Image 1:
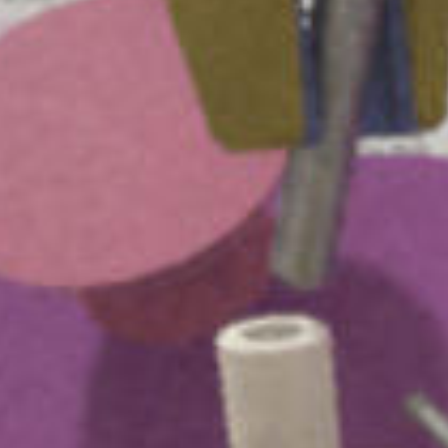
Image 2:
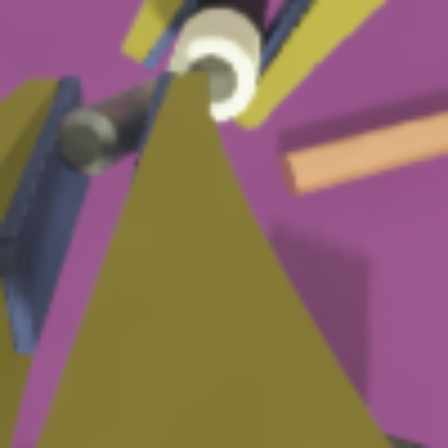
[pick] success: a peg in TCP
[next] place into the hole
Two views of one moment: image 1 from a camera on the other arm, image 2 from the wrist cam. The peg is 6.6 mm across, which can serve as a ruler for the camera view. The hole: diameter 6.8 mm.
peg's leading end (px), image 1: (300, 281)
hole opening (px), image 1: (273, 331)
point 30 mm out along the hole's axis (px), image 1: (238, 11)
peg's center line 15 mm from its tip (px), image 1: (325, 133)
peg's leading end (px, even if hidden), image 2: (176, 97)
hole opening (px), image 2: (211, 80)
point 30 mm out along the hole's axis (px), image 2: (186, 172)
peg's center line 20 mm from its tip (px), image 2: (118, 126)
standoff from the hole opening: 4 mm
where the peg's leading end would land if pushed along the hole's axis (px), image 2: (180, 86)
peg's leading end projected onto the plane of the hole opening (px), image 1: (304, 323)

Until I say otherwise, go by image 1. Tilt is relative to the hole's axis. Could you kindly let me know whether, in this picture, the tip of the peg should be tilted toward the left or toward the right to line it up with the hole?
The tip should be tilted toward the right.

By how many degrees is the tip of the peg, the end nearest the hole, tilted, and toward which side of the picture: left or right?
14° to the left

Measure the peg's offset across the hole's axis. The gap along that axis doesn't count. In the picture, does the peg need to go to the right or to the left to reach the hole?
It needs to go to the left.

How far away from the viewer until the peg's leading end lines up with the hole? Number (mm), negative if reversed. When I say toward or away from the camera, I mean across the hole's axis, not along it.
-2

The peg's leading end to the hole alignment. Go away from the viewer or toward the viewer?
toward

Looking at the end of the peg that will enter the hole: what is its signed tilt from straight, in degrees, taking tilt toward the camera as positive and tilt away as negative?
-5°

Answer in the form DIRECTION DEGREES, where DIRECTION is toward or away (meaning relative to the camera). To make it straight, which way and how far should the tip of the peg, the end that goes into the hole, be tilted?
toward 5
